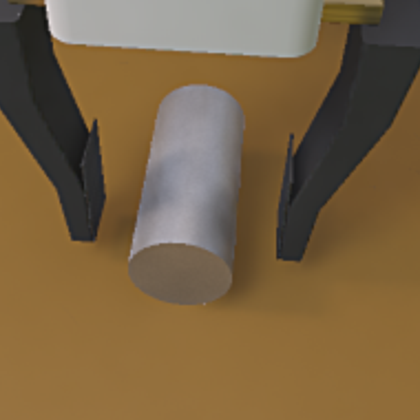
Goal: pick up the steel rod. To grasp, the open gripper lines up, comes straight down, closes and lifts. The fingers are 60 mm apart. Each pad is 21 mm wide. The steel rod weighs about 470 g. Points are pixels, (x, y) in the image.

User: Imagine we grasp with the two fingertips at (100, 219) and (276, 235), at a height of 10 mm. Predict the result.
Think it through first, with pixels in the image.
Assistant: Way in: clear.
The fingers overlap it by 23 mm from their tips.
Width at the pads: 32 mm
Once gripped, the pads press on it head-on.
Weight: about 470 g
Center of mass: (191, 190), 11 mm horizontally from the middle of where it's gripped
The pads can hold that.
Answer: It's held firmly, and lifts cleanly.
